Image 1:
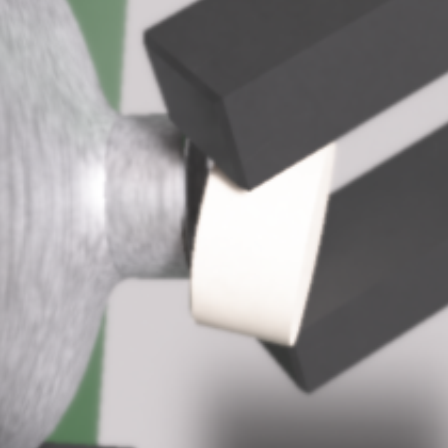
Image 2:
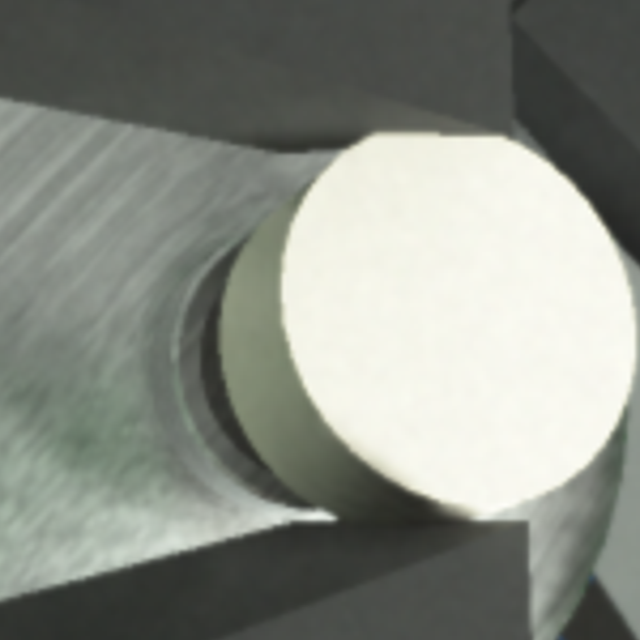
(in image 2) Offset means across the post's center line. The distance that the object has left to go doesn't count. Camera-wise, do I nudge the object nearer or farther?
nearer
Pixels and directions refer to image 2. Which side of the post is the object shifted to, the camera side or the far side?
The far side, 4.3 mm.
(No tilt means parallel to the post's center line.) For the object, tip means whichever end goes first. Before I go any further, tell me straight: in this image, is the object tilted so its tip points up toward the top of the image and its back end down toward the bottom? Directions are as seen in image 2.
No
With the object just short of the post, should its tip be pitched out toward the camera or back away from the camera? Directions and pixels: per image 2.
Back away from the camera
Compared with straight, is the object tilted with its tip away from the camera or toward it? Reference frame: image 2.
It's tilted with its tip toward the camera.
